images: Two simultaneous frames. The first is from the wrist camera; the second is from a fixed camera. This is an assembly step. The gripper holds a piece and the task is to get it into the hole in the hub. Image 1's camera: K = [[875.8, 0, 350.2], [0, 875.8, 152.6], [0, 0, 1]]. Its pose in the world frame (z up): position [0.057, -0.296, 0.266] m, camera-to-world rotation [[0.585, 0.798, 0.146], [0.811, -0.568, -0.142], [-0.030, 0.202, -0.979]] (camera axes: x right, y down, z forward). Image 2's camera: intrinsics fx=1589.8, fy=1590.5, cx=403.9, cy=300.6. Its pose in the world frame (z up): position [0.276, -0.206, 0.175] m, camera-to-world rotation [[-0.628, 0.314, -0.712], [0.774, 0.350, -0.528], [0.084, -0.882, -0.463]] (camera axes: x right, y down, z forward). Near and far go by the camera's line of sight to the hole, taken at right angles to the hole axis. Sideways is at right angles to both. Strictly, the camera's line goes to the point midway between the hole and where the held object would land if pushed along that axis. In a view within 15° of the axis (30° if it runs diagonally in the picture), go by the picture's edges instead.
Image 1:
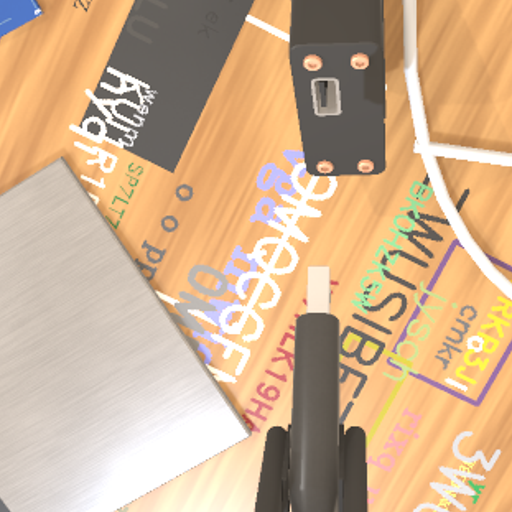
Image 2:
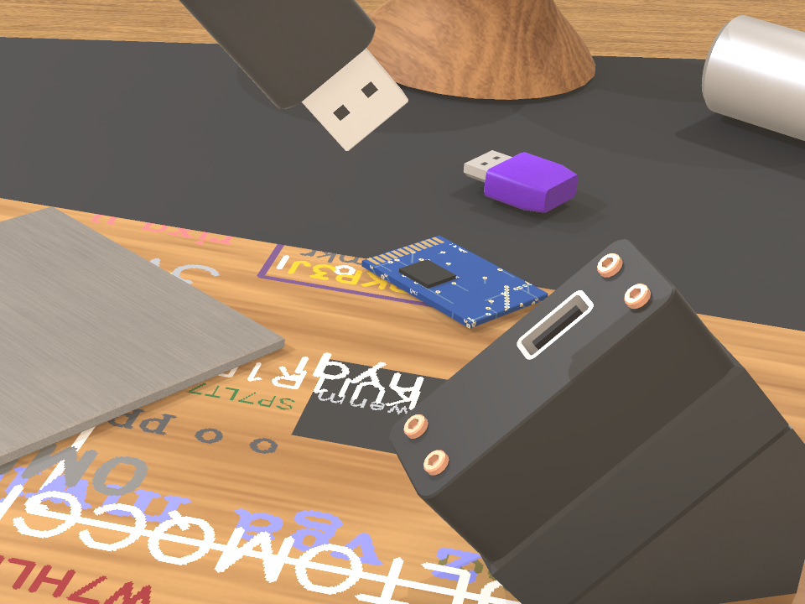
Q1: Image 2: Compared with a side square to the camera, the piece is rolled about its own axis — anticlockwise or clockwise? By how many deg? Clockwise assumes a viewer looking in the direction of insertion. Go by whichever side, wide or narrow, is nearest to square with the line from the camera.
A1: clockwise, 5 degrees

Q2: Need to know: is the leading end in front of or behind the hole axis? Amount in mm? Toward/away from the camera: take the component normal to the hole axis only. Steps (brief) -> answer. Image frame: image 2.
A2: Image 2: leading end at [374, 121], hole at [554, 325]
Image 1: leading end at [319, 279], hole at [326, 97]
Let g be the gap along the axis, d the offset away from image 2's camera, and s the offset to the right in image 2
s ≈ -0.2 mm
In image 2 it looks 40.4 mm out along the axis: 0.8 g + 0.6 d = 40.4
In image 1 it looks -0.6 mm across the axis (right is positive): -0.99 d - 0.12 s = -0.6
Solving: g = 50.0 mm, d = 0.6 mm
Answer: behind, 0.6 mm
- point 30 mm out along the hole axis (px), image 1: [324, 199]
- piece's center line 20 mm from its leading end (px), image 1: [317, 368]
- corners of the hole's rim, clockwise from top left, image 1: [314, 80], [335, 80], [337, 112], [318, 113]
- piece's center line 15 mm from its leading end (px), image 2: [313, 51]
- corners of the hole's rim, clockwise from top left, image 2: [520, 341], [578, 293], [589, 307], [531, 356]
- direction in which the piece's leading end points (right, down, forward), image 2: [0.58, 0.61, 0.54]
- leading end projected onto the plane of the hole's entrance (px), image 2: [552, 324]
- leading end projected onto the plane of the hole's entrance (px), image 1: [323, 98]

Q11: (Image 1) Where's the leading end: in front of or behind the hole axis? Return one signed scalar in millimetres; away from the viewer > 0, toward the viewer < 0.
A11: 0.3

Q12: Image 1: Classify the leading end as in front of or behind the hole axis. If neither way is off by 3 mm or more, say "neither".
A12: neither
